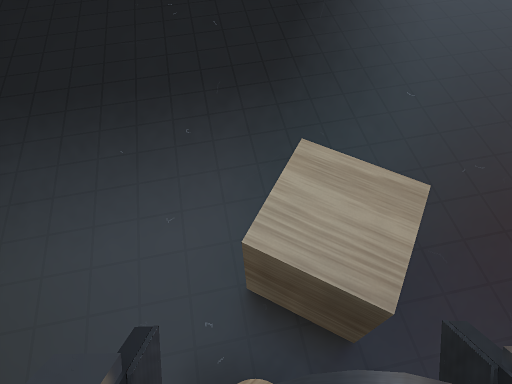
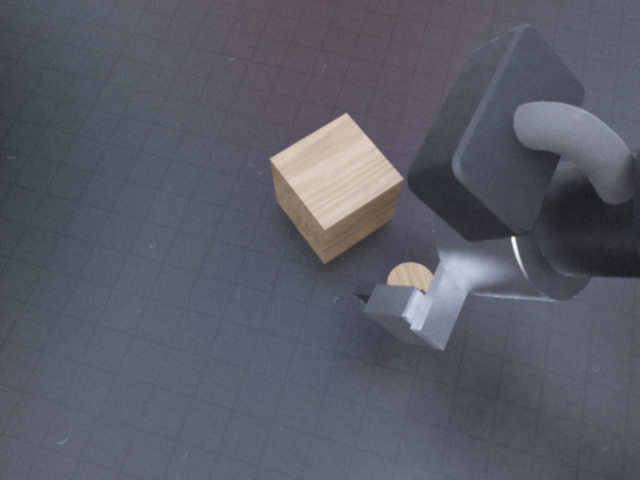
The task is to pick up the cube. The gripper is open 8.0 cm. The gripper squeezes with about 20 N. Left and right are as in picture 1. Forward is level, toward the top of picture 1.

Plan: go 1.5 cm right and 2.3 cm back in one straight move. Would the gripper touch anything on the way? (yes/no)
no
